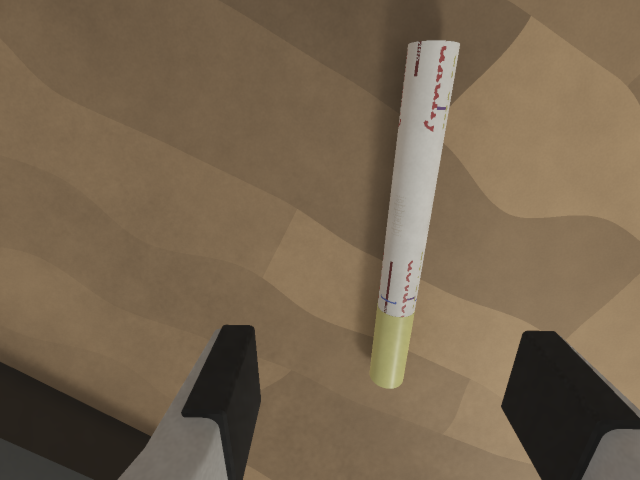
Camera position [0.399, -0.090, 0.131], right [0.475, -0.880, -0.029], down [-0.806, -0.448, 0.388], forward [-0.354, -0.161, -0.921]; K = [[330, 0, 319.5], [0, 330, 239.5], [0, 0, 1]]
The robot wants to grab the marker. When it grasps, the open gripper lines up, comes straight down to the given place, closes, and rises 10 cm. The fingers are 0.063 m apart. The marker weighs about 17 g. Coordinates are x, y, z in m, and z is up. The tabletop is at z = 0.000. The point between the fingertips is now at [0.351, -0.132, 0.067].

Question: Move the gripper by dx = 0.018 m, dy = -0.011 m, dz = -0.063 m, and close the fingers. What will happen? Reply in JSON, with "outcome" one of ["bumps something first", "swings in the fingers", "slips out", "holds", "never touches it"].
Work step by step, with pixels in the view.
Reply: Open fingertips: [331, 233] and [484, 235]
Their height above the table: 0.004 m
Way in: clear.
The fingers overlap it by 0.012 m from their tips.
Width at the pads: 0.015 m
Once gripped, the pads press on it head-on.
Weight: about 17 g
Center of mass: [404, 244], 0.002 m horizontally from the middle of where it's gripped
The pads can hold that.
Answer: {"outcome": "holds"}

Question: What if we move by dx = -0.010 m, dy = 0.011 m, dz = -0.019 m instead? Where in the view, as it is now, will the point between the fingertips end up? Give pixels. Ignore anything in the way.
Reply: [327, 328]

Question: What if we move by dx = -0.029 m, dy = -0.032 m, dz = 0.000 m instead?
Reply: [422, 473]

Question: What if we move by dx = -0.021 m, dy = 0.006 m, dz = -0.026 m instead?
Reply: [322, 346]
